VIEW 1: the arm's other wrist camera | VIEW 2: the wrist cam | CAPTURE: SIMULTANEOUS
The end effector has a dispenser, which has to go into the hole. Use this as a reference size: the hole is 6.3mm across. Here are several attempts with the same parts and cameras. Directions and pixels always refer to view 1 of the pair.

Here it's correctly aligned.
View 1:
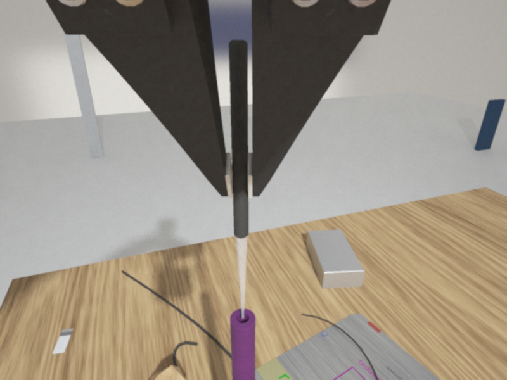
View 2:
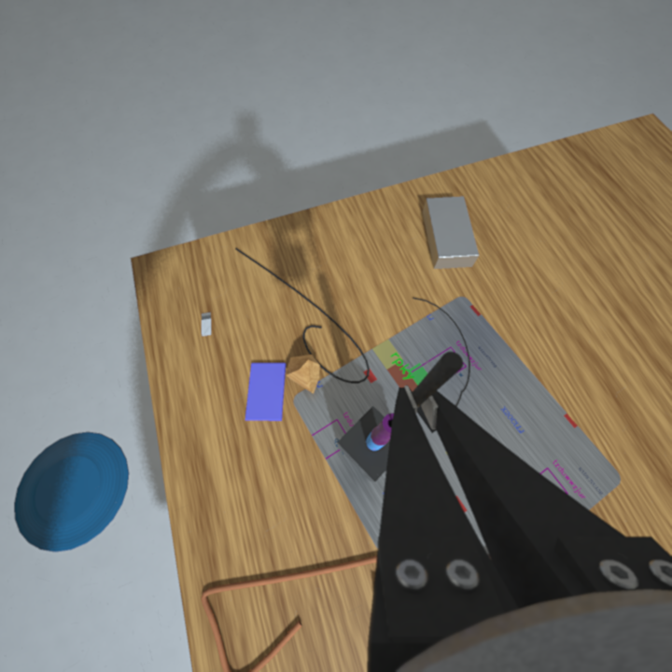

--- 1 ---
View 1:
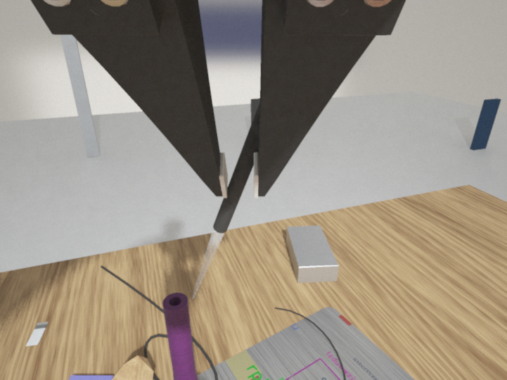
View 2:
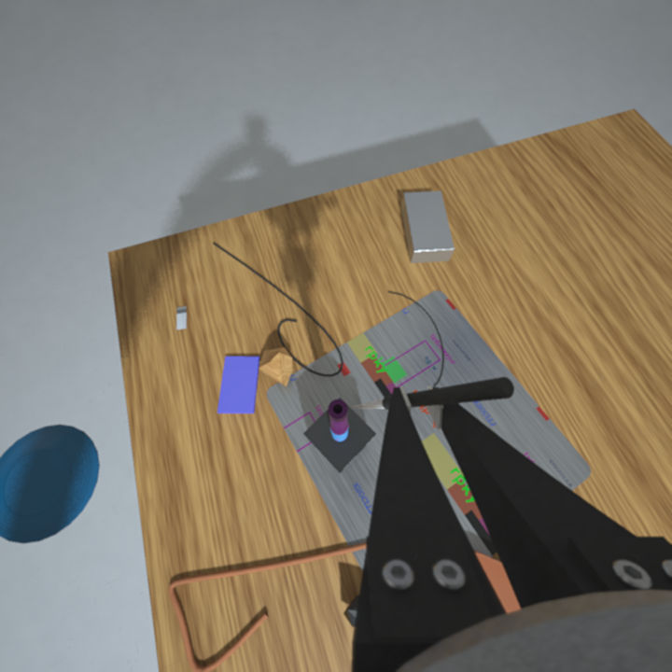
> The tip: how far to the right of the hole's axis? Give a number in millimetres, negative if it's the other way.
9
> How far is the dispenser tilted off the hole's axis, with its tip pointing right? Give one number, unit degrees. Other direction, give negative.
-17
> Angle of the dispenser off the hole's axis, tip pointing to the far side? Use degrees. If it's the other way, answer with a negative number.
13
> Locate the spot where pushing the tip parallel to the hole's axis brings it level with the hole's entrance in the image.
(192, 300)

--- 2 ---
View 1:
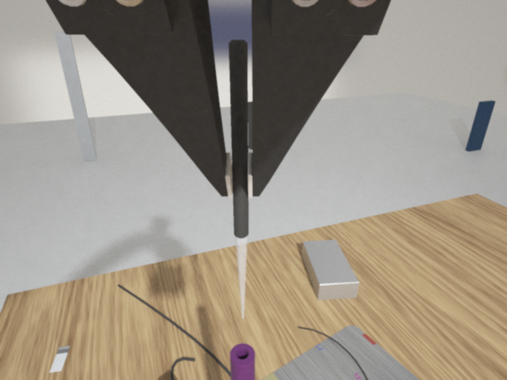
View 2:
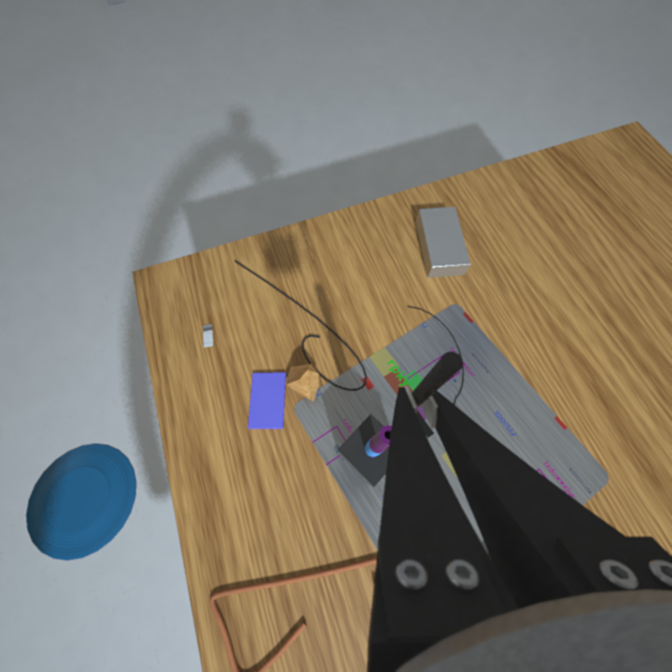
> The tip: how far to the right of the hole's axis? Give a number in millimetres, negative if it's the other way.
0
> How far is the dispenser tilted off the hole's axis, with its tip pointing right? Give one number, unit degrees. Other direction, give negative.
0
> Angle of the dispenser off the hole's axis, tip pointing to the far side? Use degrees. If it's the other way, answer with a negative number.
0
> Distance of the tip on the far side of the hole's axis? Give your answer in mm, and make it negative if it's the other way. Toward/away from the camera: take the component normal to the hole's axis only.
5
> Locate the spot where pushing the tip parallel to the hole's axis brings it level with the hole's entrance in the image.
(243, 345)

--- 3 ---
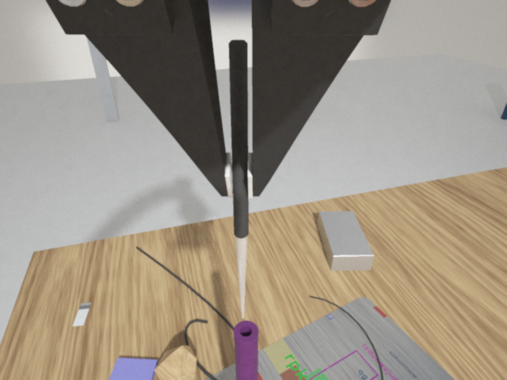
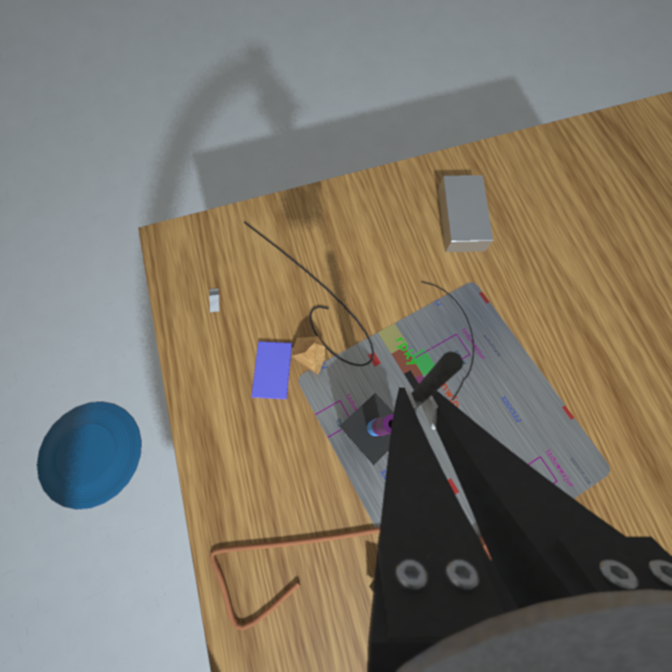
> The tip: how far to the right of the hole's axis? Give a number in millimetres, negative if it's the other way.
-1
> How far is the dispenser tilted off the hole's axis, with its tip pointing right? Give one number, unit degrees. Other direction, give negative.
0
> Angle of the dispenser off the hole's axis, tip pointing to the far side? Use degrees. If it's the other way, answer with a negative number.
-6
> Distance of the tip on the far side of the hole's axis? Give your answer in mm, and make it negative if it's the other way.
0
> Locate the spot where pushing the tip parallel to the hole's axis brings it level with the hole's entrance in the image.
(243, 330)

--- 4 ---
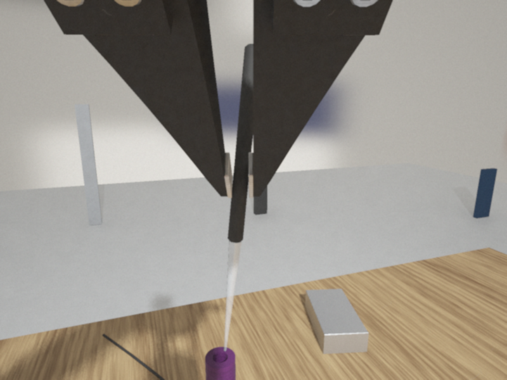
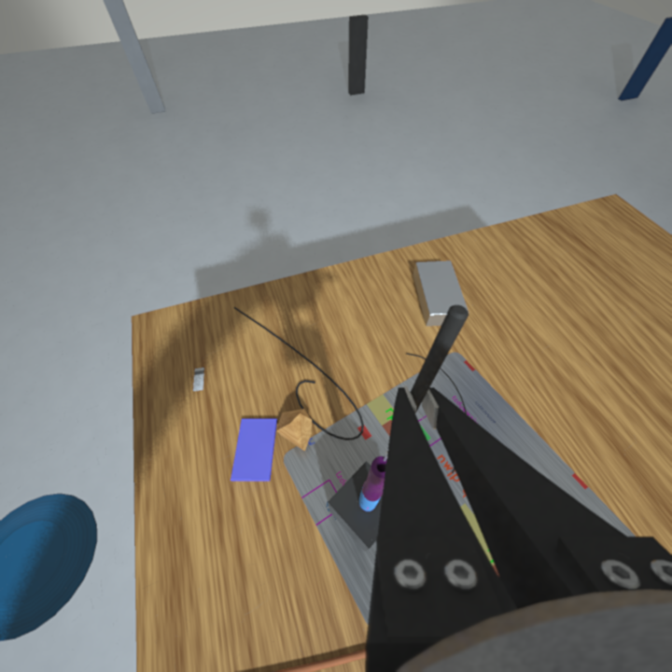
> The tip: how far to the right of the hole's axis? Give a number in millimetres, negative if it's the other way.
2
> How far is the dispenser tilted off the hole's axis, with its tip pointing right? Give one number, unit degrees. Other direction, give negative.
-6
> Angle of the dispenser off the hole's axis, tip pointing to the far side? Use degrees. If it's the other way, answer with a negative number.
-6
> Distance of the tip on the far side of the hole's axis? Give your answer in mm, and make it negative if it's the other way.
4
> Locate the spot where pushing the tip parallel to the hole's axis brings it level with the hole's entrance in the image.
(225, 350)

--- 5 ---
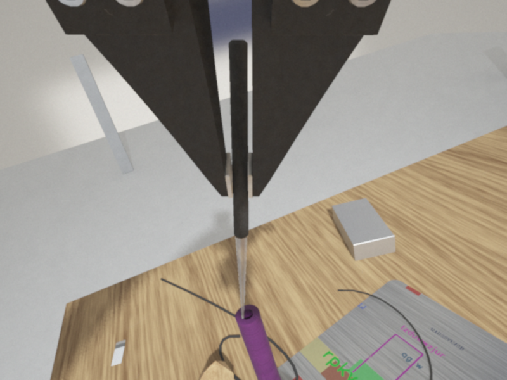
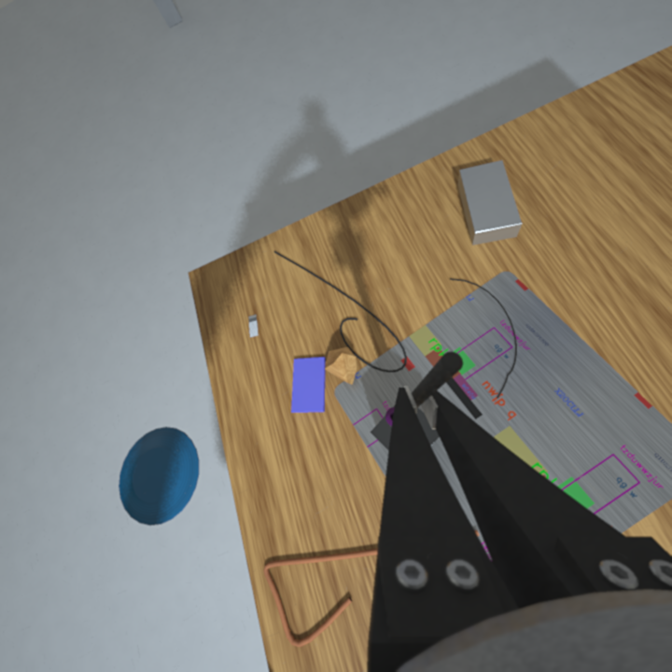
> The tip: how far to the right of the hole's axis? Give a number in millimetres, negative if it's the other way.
-3
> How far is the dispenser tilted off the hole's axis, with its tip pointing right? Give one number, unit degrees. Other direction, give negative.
-13
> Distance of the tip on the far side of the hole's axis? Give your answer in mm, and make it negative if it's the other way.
-4
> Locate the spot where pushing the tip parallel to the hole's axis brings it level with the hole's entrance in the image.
(244, 321)
